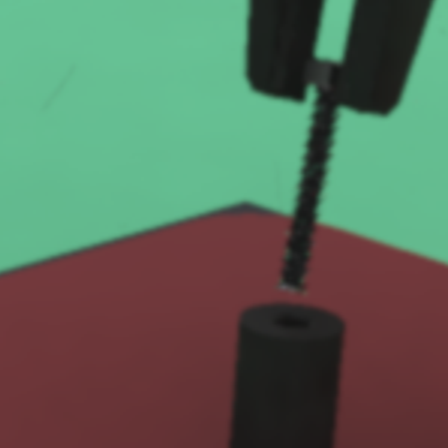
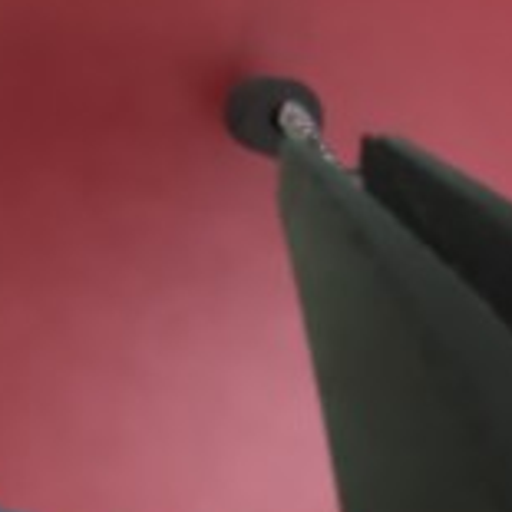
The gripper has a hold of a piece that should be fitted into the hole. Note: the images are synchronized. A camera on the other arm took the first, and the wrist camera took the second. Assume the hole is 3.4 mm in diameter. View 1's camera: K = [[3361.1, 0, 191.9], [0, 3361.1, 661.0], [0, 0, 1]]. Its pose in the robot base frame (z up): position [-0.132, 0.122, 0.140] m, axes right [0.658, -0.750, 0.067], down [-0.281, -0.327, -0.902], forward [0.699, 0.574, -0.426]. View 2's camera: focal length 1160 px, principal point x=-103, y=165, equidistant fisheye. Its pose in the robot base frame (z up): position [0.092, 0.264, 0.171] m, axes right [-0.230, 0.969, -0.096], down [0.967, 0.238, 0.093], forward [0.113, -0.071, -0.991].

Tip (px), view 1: x=290, y=291
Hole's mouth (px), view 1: x=292, y=320
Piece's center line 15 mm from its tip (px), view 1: x=323, y=122
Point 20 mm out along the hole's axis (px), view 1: x=310, y=101
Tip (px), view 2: x=291, y=114
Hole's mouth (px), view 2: x=284, y=119
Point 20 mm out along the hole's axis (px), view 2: x=331, y=130
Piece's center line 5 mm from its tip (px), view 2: x=303, y=133
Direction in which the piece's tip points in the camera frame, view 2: [0.05, -0.43, 0.90]
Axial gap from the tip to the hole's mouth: 3 mm
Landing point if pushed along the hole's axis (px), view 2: x=285, y=113
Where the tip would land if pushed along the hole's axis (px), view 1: x=287, y=322
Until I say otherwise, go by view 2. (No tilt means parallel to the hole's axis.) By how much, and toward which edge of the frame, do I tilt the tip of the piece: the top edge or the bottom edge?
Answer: 20° toward the bottom edge
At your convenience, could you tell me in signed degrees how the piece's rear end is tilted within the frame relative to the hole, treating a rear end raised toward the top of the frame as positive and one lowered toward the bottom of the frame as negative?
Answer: -20°
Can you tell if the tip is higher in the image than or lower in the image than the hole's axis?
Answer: Higher
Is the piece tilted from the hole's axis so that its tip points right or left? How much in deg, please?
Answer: 2 degrees left
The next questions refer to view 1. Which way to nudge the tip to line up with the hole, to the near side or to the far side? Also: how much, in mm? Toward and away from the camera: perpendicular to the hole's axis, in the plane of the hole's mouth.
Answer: 1 mm to the far side
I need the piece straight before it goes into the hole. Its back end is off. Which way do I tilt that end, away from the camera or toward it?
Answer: Toward the camera.
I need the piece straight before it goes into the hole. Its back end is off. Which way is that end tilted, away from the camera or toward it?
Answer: Away from the camera.
